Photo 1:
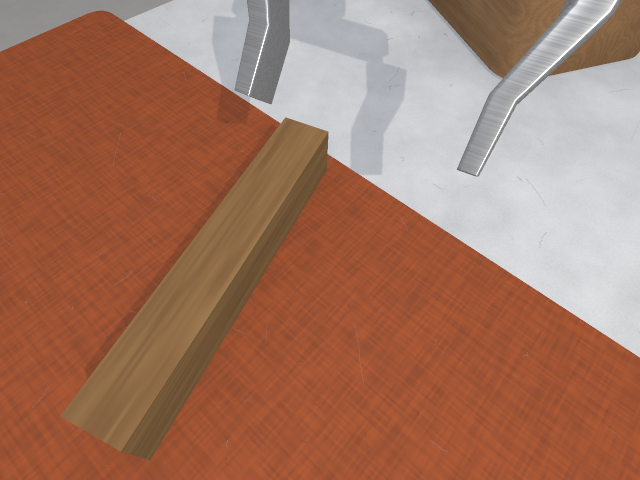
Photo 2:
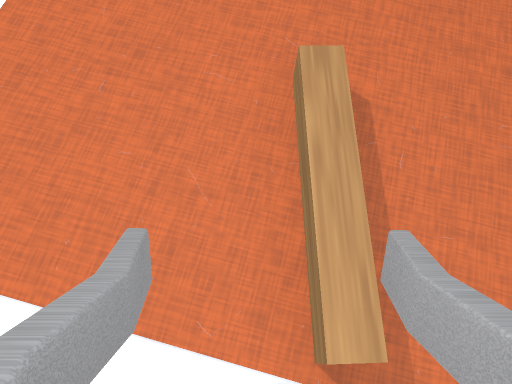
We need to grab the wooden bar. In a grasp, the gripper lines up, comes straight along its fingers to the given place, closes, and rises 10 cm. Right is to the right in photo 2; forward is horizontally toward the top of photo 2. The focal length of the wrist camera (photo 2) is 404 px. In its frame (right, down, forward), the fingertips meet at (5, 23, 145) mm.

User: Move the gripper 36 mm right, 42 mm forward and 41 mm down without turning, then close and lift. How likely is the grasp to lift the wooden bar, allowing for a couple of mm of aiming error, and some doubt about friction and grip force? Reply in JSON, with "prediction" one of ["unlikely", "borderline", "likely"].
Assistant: {"prediction": "likely"}

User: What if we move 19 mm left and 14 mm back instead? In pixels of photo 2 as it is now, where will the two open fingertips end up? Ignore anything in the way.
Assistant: (91, 295) and (336, 295)

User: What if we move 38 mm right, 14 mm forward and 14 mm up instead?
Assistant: (258, 207) and (500, 209)

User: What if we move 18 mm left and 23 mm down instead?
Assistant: (116, 268) and (322, 268)

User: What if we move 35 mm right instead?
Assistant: (248, 256) and (478, 257)
